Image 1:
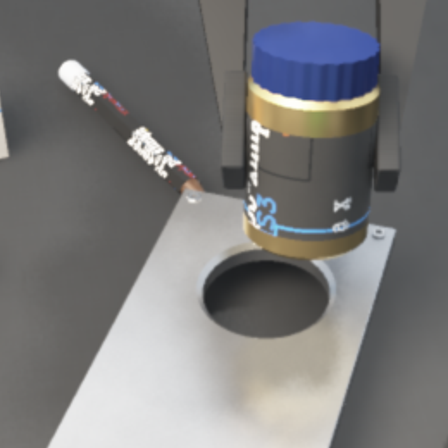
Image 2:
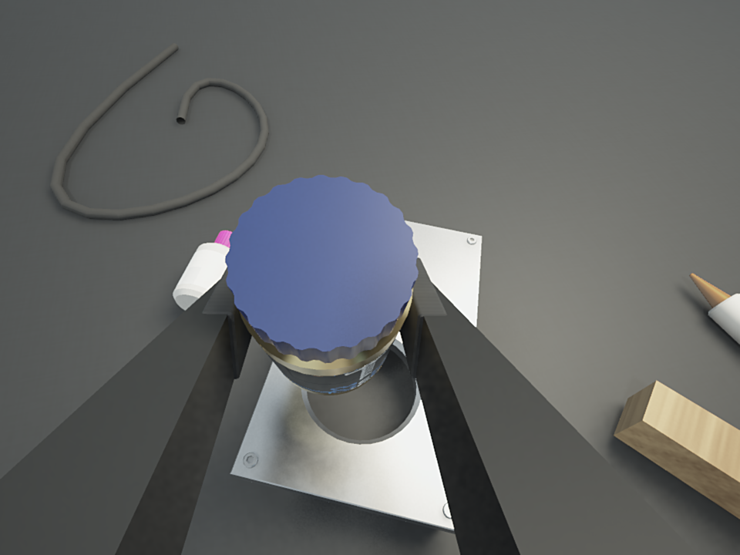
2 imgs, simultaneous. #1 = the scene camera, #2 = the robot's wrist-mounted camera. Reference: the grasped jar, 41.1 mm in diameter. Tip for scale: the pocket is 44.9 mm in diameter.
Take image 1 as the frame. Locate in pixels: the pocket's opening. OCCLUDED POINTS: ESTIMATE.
[266, 287]
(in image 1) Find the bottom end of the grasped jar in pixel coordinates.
[305, 233]
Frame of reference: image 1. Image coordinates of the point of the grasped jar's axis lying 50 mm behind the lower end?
[313, 92]
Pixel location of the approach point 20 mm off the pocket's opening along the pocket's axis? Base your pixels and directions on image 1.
[267, 245]
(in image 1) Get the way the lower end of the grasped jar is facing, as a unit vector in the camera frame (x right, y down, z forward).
[-0.08, 0.88, 0.46]
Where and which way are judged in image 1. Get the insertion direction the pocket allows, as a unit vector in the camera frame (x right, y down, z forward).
[-0.07, 0.75, 0.66]
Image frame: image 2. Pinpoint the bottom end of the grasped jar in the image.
[330, 335]
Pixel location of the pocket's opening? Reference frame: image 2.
[362, 381]
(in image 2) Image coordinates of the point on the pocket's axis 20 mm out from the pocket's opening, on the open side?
[365, 360]
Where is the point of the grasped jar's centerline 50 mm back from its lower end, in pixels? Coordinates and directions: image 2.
[325, 284]
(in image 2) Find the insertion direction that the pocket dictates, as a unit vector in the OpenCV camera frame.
[-0.07, 0.59, 0.80]
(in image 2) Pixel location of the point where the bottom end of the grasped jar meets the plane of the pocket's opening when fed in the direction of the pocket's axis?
[330, 370]
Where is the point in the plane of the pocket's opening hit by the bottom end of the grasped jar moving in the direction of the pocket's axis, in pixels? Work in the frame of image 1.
[302, 297]
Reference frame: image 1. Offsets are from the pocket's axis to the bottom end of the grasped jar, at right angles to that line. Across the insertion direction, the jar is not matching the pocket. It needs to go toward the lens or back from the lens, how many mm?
Back from the lens, 5 mm.
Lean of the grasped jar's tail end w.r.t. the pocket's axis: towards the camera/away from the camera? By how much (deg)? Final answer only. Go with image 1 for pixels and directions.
away, 14 degrees
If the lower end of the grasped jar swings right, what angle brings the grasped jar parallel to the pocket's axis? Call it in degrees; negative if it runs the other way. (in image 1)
1
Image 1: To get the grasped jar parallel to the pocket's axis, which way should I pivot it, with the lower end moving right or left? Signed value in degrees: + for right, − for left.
1
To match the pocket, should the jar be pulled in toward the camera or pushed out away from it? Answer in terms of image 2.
Pulled in
